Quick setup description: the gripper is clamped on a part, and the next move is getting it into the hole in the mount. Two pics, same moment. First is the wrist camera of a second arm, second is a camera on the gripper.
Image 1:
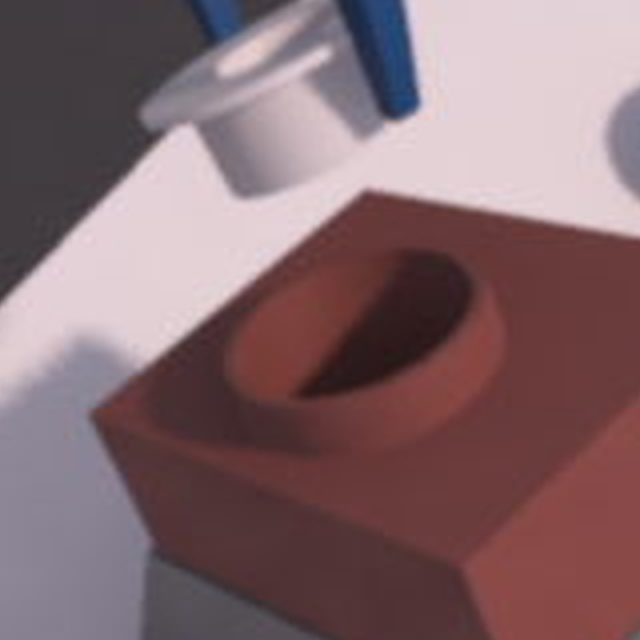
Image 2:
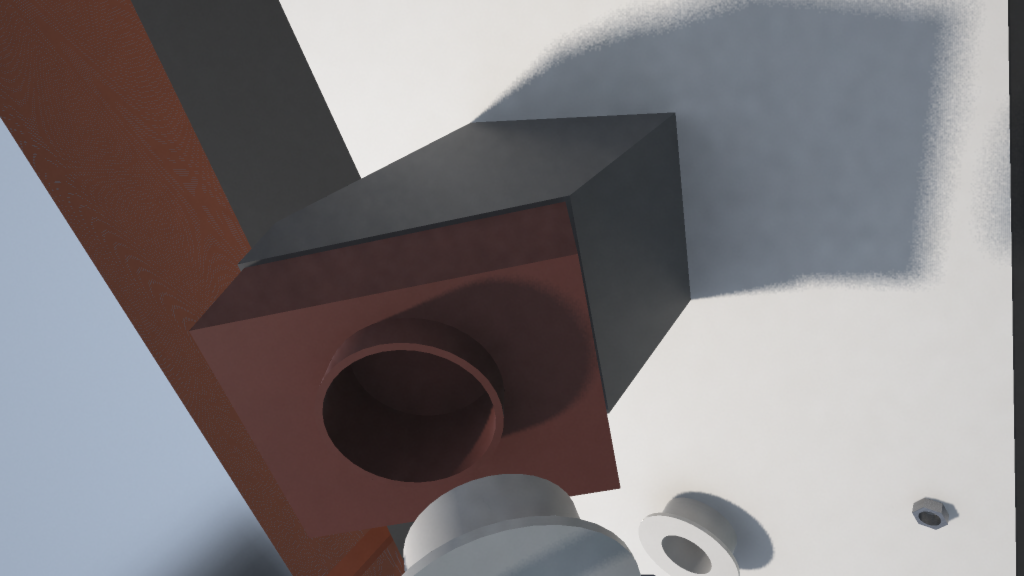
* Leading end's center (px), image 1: (333, 138)
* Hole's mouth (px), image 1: (351, 320)
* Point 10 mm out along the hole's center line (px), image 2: (402, 452)
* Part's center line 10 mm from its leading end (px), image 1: (304, 86)
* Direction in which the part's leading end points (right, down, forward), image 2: [-0.23, -0.45, 0.86]
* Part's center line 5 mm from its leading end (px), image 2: (498, 560)
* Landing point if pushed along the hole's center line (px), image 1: (371, 235)
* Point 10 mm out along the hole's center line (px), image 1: (330, 269)
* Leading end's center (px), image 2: (493, 541)
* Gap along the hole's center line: 19.3 mm

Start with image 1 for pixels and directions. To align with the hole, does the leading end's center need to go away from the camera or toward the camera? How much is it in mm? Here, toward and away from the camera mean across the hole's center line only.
24.2 mm toward
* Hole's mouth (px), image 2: (409, 420)

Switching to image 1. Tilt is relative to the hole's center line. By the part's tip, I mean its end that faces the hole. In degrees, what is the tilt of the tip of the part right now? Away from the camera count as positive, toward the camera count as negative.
-11°

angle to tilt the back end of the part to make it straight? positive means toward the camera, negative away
+11°
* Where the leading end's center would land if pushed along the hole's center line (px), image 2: (495, 472)

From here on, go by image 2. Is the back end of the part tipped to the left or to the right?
right

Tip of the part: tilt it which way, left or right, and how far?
13° to the right
